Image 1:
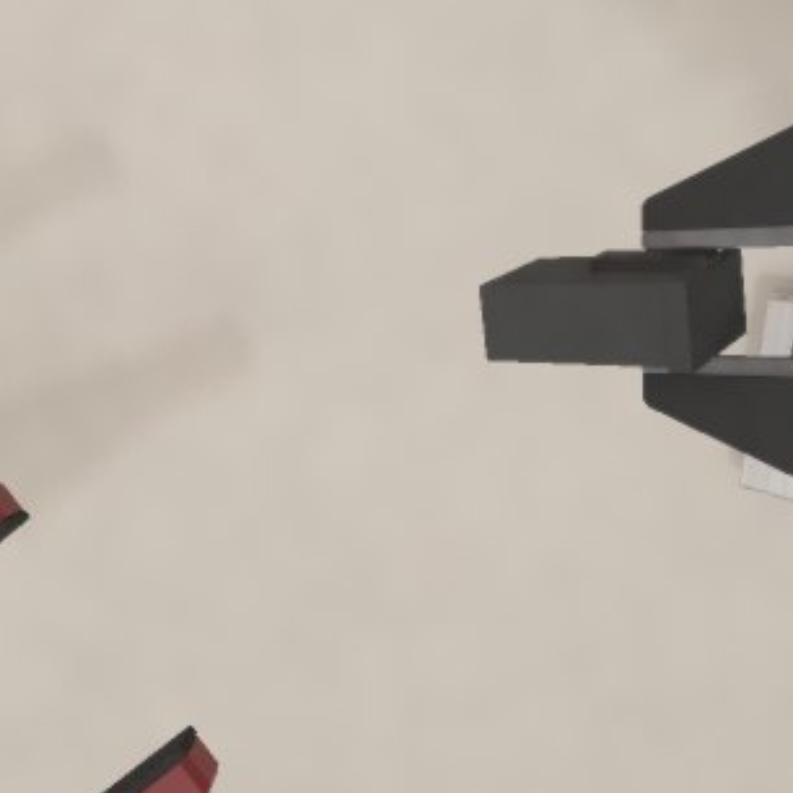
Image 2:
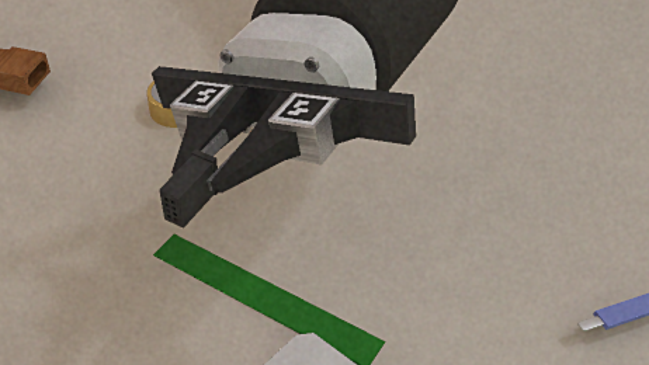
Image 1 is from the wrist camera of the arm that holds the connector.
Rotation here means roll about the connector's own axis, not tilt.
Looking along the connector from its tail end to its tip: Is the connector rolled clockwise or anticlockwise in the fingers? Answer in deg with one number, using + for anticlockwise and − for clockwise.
13

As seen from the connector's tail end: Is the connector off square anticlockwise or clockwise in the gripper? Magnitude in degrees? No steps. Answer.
13° anticlockwise

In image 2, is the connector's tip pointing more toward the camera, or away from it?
Toward

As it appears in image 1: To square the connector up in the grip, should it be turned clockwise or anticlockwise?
Clockwise

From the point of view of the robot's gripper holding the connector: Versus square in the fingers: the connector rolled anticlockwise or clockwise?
Anticlockwise
